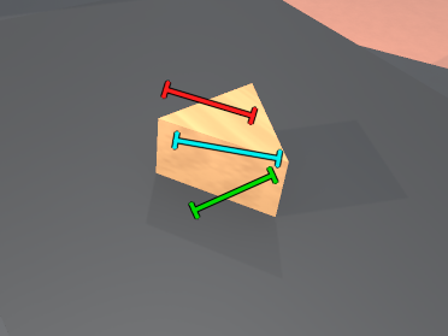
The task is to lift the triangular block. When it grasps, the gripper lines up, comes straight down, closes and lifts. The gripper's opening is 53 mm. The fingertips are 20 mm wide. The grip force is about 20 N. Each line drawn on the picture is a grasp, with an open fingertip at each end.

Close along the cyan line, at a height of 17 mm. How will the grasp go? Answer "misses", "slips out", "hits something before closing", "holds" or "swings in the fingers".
hits something before closing
